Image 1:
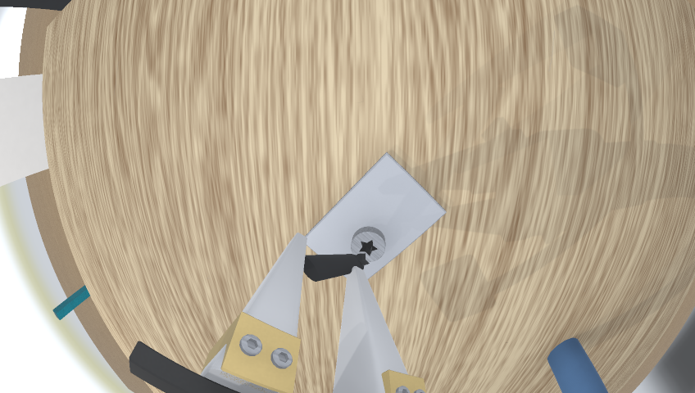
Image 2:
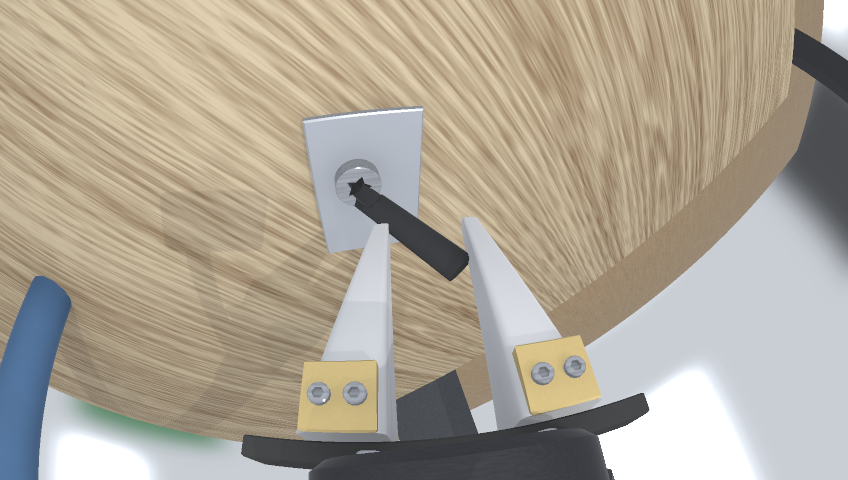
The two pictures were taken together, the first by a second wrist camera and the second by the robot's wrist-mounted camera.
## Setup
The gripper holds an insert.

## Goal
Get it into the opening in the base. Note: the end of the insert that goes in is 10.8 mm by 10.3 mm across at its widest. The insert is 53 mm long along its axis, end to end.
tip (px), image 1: [361, 261]
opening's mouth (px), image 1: [367, 247]
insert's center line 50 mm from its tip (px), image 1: [313, 267]
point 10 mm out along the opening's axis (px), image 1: [366, 255]
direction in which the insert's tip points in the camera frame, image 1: [0.46, 0.16, 0.87]
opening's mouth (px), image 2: [358, 187]
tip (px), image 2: [361, 194]
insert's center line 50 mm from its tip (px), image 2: [454, 263]
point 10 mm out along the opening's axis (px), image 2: [361, 200]
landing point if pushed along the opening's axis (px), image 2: [358, 179]
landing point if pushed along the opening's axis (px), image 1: [362, 251]
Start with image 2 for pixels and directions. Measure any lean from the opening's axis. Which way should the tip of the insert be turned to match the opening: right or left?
Right
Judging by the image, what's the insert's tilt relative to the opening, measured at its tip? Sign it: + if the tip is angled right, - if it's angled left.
-32°
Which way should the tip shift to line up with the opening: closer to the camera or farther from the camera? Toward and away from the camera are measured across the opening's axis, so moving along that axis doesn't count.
farther
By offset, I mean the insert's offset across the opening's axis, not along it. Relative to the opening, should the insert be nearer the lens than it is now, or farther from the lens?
Farther
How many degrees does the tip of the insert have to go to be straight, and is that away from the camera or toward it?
9°, away from the camera
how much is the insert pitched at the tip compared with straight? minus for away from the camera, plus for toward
+9°
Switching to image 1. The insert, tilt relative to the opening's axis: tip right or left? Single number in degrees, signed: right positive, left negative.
23
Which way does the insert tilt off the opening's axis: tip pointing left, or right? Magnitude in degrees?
right, 23 deg
